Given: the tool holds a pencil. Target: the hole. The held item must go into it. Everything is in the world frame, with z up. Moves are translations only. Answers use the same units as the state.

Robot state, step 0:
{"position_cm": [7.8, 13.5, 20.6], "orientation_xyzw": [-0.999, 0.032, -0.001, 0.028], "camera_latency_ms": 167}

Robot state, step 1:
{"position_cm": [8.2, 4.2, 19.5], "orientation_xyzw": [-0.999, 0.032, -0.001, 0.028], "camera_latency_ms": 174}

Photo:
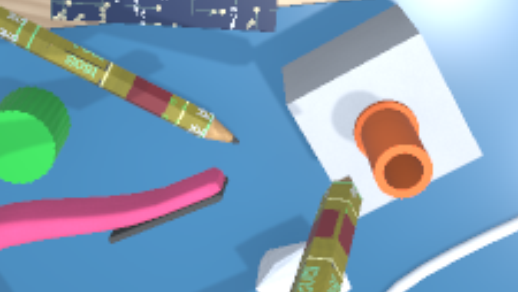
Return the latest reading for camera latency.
174 ms
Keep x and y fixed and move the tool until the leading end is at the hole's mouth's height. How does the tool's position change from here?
[0.0, 0.0, -0.5]
